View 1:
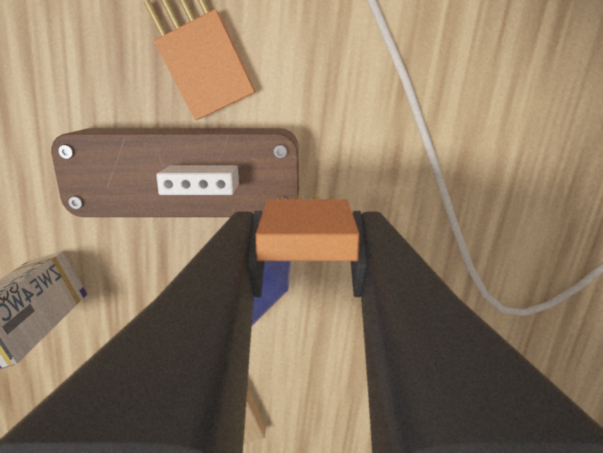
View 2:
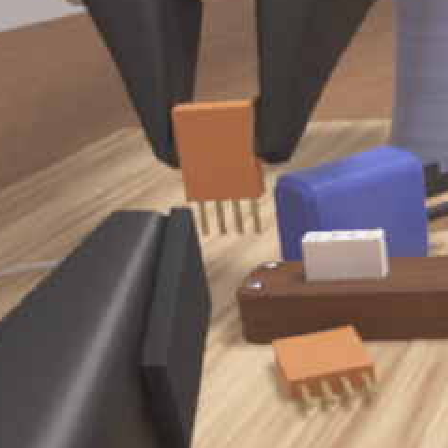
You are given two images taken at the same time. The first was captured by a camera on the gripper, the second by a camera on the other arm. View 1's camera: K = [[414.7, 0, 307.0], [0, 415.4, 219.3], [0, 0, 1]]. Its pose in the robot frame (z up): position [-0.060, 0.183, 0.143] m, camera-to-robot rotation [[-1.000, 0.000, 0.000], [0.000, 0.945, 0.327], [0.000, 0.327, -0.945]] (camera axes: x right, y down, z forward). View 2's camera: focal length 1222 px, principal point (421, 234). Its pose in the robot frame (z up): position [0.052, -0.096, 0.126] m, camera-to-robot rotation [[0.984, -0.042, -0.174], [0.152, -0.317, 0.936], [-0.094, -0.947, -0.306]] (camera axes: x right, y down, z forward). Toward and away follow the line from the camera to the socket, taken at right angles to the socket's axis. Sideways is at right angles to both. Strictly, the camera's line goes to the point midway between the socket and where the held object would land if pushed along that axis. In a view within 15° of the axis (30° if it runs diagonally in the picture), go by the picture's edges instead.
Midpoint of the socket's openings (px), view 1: (194, 184)
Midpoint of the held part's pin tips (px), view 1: (307, 198)
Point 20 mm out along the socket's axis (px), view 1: (173, 204)
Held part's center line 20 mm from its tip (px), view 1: (307, 221)
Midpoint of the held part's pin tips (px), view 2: (231, 234)
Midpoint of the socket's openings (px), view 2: (342, 234)
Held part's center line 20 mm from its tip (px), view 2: (221, 165)
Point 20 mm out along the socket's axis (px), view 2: (334, 163)
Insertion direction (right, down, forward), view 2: [0.09, 0.95, 0.31]
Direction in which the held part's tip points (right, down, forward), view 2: [0.09, 0.95, 0.31]
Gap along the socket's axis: 0.1 mm
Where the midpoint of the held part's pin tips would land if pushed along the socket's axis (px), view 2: (232, 234)
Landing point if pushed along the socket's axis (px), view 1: (307, 198)
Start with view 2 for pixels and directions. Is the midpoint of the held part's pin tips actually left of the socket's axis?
Yes
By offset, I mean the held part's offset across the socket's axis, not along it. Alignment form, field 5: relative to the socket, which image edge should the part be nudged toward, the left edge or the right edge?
Right edge
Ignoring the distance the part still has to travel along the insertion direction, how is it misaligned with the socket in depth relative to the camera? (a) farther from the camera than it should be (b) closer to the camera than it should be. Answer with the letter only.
a
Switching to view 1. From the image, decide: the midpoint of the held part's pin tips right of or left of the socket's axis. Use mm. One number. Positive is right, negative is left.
31.0
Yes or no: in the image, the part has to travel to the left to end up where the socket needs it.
Yes
